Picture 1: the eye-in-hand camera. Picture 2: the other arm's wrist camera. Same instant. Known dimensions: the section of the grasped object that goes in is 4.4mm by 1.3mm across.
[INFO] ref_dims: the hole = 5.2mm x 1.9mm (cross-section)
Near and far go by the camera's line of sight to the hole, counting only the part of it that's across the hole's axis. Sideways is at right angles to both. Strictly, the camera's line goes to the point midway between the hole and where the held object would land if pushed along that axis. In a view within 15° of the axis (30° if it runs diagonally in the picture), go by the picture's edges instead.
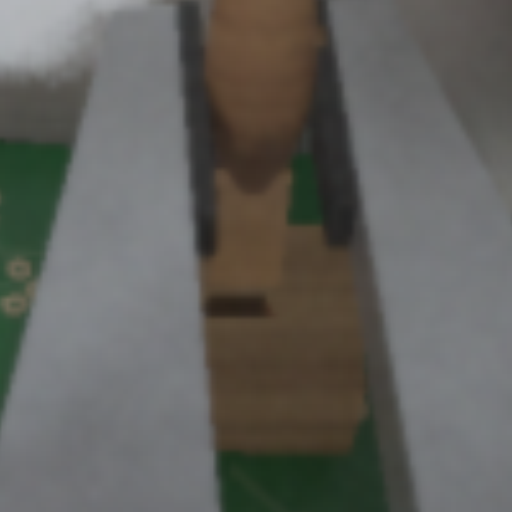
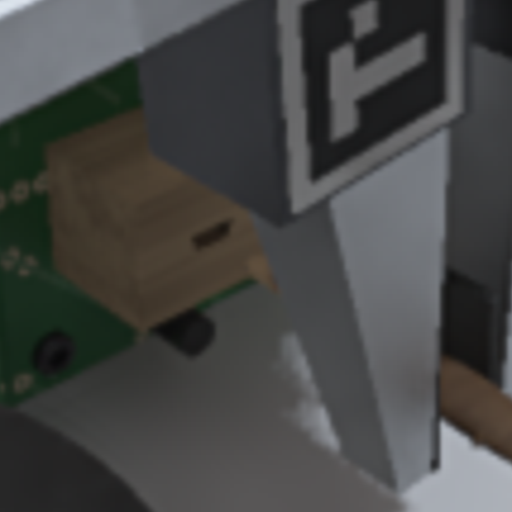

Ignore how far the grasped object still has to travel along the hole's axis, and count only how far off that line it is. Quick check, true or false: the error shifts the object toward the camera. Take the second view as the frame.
True
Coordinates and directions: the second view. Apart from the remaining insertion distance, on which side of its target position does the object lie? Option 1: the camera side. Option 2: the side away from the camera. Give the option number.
1
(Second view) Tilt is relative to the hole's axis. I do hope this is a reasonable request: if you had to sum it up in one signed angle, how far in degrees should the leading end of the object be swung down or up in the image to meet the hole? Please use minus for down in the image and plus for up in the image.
-1.8°
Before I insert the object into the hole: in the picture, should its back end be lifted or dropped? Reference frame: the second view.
Lifted
